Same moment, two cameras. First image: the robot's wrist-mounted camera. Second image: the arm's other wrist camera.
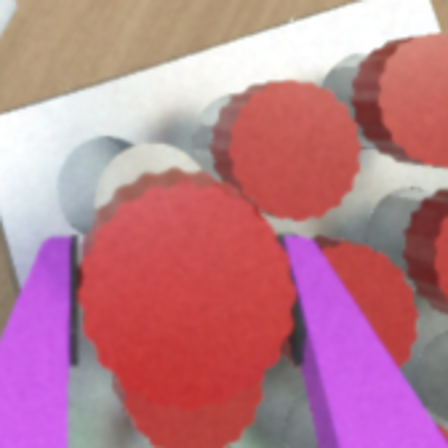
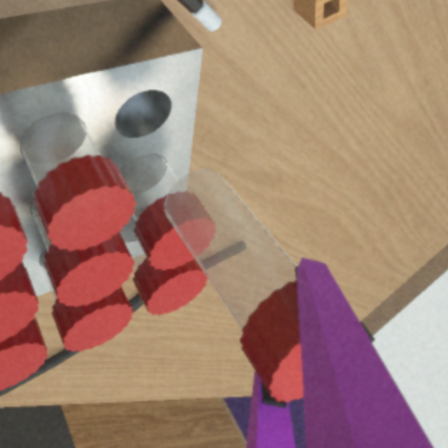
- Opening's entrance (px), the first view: [106, 187]
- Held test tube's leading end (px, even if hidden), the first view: [152, 202]
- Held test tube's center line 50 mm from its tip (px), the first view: [177, 269]
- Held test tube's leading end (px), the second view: [194, 195]
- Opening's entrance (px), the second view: [143, 114]
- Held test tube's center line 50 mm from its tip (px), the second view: [287, 319]
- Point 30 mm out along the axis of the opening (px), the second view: [183, 174]
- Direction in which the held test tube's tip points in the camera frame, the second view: [-0.50, -0.48, 0.72]
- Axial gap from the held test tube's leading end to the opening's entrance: 37 mm
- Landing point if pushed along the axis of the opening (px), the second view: [143, 118]
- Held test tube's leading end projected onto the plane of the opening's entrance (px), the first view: [114, 186]

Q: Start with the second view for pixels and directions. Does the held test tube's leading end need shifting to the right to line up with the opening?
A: Yes

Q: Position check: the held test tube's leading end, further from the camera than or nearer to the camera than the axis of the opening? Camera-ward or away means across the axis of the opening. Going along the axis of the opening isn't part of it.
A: Further

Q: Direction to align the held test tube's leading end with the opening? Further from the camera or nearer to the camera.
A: Nearer

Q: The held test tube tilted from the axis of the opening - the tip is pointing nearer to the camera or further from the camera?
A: Further

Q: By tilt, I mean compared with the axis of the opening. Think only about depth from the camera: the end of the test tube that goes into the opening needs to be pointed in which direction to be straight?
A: Toward the camera
